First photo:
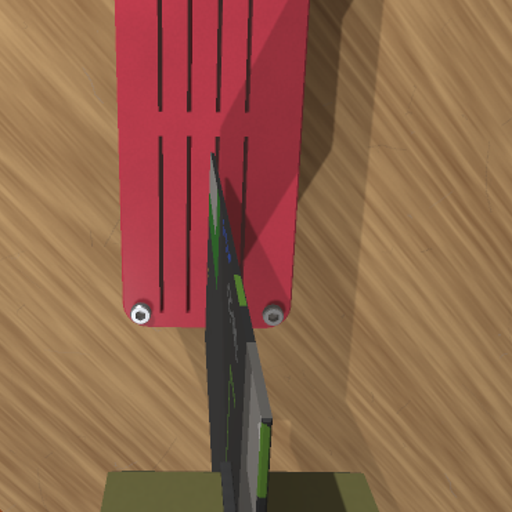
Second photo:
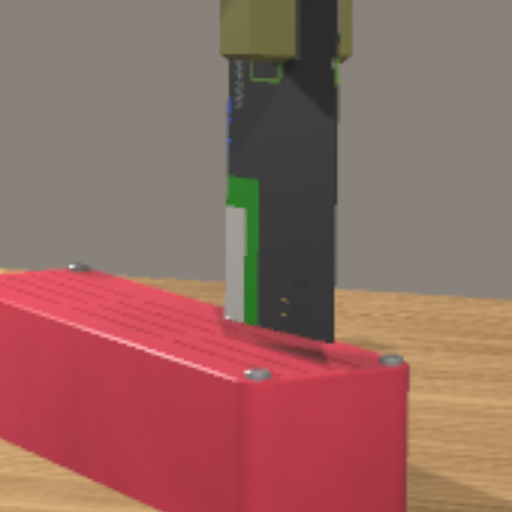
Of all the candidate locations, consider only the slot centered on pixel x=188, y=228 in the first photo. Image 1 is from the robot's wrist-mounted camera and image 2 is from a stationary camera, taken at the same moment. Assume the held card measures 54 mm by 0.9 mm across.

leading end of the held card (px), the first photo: (209, 248)
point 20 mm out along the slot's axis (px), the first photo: (186, 264)
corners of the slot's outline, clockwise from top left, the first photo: (186, 139), (191, 139), (189, 310), (185, 310)
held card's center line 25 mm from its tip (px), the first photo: (214, 299)
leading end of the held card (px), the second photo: (277, 331)
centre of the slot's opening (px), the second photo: (251, 355)
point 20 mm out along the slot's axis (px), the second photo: (253, 278)
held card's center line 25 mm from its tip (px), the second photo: (279, 234)
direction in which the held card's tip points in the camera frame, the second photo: [-0.02, 1.00, 0.06]
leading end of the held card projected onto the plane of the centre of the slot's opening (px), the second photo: (276, 354)
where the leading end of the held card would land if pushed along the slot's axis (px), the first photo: (208, 238)

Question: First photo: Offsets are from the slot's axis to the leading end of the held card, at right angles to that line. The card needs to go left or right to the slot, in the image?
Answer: Left

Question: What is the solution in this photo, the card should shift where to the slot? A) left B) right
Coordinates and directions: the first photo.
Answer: A

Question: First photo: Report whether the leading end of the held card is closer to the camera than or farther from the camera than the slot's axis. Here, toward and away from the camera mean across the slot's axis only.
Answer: farther

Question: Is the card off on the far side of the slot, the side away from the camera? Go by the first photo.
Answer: Yes

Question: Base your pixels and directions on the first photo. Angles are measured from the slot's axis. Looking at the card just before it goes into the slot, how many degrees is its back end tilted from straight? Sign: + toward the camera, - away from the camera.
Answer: +2.0°

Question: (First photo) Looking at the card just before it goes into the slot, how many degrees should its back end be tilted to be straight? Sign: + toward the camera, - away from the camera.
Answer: -2.0°

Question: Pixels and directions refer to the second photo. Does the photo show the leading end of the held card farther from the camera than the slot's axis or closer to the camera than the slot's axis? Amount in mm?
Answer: 0.6 mm farther

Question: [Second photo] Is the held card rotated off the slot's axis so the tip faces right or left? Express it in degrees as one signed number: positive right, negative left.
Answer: 0.0

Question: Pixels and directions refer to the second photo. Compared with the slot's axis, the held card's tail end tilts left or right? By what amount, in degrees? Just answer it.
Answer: 0.0°
